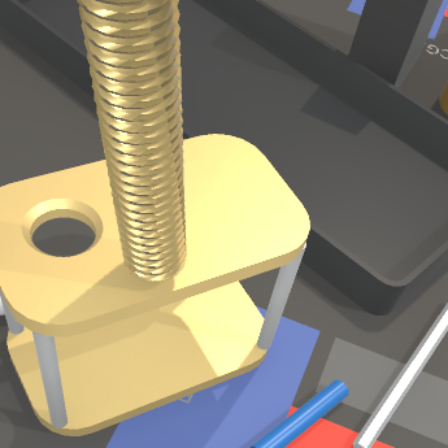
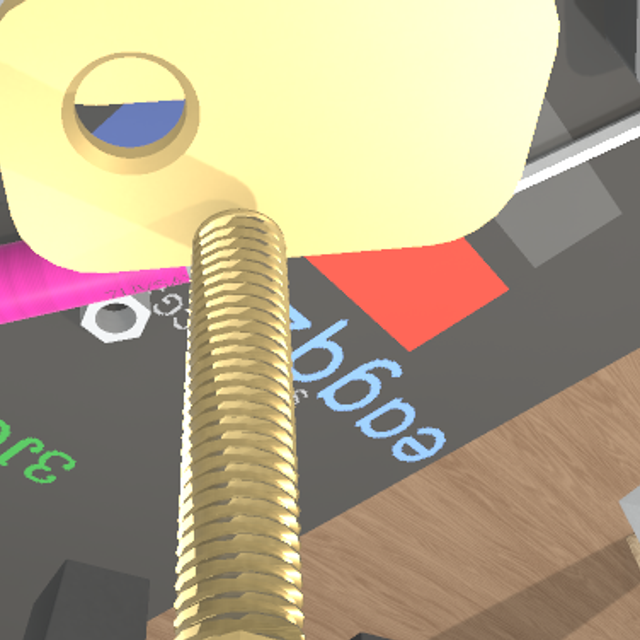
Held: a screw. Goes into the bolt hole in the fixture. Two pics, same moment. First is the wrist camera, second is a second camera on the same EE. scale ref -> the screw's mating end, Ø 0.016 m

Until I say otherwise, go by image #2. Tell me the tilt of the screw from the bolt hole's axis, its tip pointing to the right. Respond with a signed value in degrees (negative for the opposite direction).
8
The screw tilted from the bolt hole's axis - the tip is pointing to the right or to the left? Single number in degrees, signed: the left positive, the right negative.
-8
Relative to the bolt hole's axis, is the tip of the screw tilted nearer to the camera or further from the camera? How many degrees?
0°
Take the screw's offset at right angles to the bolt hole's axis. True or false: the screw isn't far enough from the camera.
False
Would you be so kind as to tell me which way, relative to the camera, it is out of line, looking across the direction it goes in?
Away from the camera
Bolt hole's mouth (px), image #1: [62, 226]
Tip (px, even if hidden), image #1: [155, 258]
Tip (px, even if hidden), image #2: [238, 244]
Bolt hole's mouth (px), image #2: [131, 116]
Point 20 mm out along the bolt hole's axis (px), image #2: [139, 197]
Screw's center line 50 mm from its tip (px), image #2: [239, 492]
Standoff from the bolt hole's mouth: 5 mm
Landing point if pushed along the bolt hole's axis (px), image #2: [235, 226]
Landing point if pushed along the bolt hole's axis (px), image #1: [154, 270]
